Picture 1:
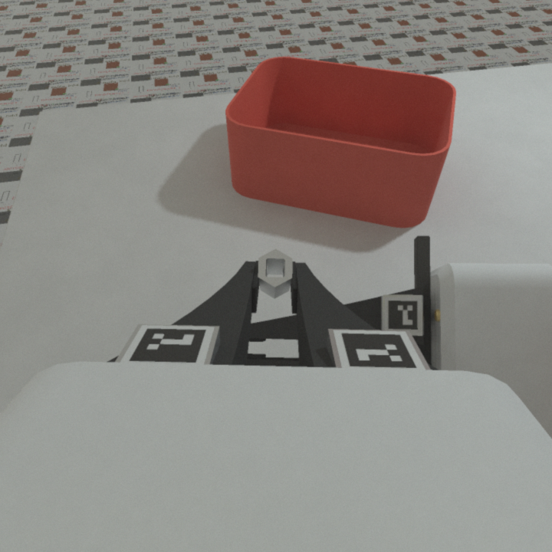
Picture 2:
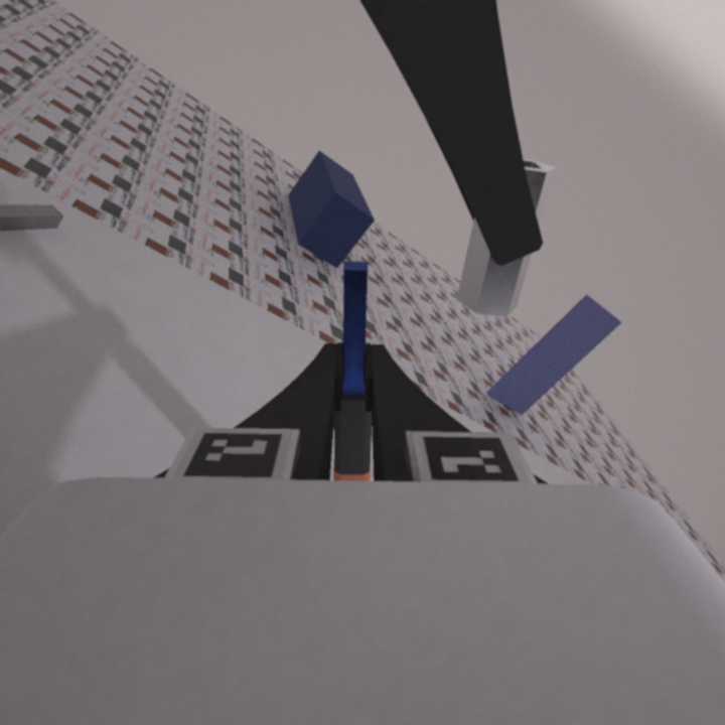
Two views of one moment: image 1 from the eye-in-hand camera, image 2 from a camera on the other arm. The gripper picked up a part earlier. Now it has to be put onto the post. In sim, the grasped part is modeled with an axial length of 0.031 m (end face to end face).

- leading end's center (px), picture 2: (486, 304)
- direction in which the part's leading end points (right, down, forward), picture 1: [-0.01, 0.18, 0.98]

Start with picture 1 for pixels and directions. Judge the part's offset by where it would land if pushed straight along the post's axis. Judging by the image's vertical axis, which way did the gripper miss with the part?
Up

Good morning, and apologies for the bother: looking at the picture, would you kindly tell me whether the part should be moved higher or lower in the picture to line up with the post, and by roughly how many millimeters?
Lower, by 29 mm
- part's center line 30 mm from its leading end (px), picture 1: (275, 268)
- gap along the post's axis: 1 mm
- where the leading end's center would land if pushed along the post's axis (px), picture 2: (485, 307)
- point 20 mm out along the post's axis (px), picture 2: (357, 188)
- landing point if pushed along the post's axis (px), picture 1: (274, 282)
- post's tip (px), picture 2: (355, 265)

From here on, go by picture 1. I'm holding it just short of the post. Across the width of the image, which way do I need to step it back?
To the left.
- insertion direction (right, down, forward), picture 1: [0.00, 0.08, 1.00]
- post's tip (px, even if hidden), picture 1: (214, 352)

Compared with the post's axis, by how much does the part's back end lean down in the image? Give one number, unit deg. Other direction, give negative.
-6

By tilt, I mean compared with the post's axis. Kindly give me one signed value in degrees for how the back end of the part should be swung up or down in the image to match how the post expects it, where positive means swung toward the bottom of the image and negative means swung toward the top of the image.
+6°
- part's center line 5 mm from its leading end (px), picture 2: (491, 284)
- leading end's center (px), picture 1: (274, 282)

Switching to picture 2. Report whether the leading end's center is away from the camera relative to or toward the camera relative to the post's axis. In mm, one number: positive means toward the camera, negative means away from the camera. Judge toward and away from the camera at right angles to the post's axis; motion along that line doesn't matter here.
21

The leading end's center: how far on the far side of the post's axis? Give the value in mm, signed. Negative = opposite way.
-21
